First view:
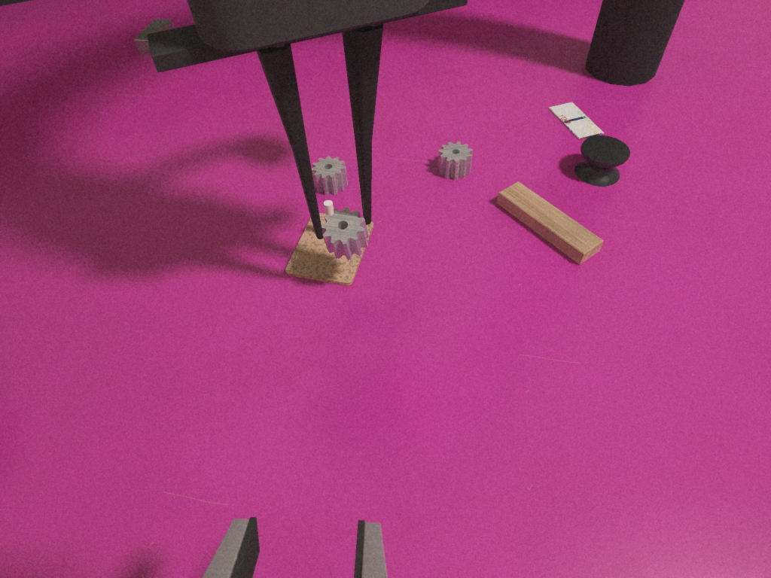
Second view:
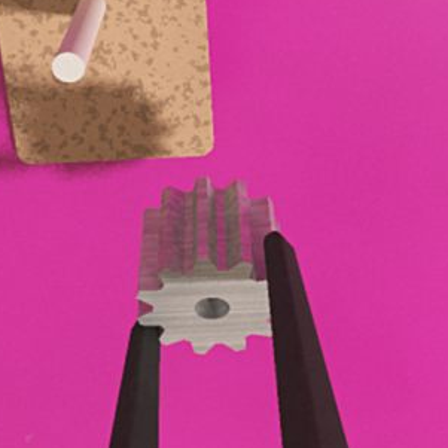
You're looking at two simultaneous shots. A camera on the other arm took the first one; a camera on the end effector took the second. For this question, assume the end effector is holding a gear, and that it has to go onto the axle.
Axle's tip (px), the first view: [328, 203]
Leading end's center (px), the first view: [347, 241]
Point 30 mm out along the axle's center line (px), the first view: [321, 161]
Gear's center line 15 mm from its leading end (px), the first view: [343, 225]
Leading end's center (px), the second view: [210, 224]
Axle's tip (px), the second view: [68, 67]
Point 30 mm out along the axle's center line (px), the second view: [24, 180]
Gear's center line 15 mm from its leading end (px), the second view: [212, 304]
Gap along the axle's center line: 2.4 mm
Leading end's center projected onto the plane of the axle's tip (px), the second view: [210, 215]
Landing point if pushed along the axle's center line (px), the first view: [347, 244]

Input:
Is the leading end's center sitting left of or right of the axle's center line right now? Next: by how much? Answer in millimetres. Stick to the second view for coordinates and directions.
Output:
Right, 27.3 mm

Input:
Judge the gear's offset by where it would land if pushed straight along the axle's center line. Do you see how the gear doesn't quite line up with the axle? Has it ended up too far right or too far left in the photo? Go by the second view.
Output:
It's ended up too far right.

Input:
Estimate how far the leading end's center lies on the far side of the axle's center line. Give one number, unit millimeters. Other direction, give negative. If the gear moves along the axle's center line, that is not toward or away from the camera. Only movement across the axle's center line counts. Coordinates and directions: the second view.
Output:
25.3

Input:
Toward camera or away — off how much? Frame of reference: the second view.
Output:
25.3 mm away from the camera.

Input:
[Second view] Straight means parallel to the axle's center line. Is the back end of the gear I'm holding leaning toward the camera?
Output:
No.

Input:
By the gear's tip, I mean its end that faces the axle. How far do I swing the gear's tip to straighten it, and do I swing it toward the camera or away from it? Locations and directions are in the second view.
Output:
11°, away from the camera

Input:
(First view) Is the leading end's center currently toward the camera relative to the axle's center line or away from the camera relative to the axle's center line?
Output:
Toward

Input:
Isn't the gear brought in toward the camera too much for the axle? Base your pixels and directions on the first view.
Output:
Yes

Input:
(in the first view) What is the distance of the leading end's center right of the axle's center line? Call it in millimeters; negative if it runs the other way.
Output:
7.6

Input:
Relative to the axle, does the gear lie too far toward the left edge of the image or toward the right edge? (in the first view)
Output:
It lies too far toward the right edge.
